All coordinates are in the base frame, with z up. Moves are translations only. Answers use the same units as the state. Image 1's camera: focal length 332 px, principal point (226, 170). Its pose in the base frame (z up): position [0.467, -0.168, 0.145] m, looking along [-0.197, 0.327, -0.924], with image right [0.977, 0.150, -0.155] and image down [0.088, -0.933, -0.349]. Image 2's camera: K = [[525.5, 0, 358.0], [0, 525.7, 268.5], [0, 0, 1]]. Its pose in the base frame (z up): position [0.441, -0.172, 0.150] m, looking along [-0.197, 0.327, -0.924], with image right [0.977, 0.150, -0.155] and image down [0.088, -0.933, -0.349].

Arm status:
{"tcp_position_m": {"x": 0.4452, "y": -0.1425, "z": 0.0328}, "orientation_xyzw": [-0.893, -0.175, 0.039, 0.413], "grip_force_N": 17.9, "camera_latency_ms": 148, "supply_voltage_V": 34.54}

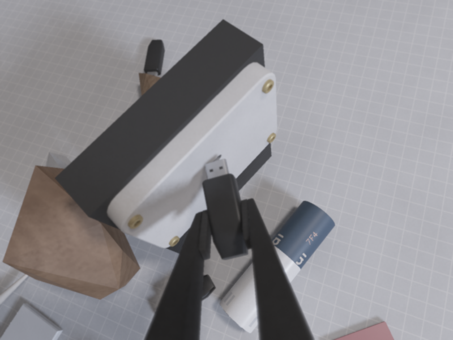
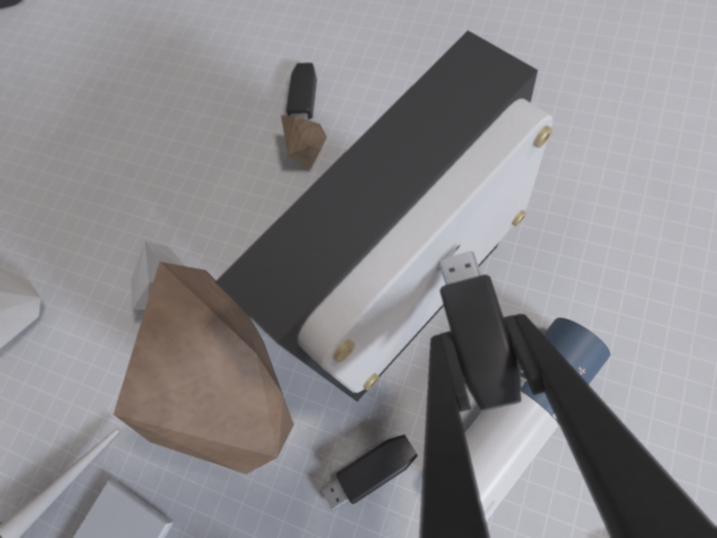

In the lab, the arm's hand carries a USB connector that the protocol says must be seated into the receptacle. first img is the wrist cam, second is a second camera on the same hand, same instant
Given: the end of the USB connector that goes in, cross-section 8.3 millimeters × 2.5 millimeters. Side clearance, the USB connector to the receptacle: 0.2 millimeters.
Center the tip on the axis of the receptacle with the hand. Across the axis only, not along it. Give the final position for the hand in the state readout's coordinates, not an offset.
{"x": 0.4453, "y": -0.1424, "z": 0.0277}
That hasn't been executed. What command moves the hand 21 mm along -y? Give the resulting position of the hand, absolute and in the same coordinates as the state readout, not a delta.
{"x": 0.4452, "y": -0.1635, "z": 0.0328}
